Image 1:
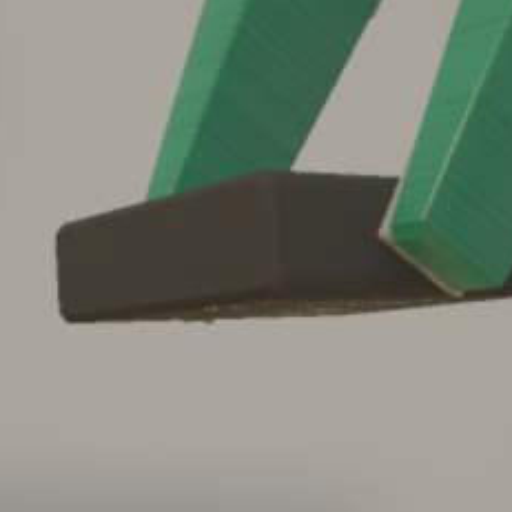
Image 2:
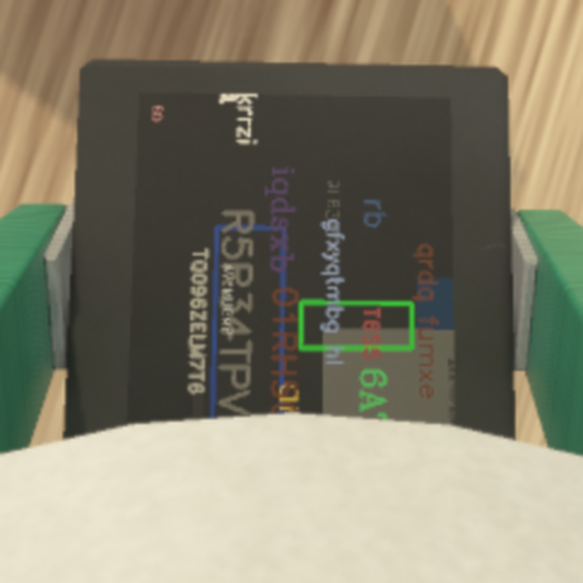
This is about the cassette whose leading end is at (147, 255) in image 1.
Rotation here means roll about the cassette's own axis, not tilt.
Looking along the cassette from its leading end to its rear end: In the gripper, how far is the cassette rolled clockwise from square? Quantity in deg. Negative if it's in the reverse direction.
0
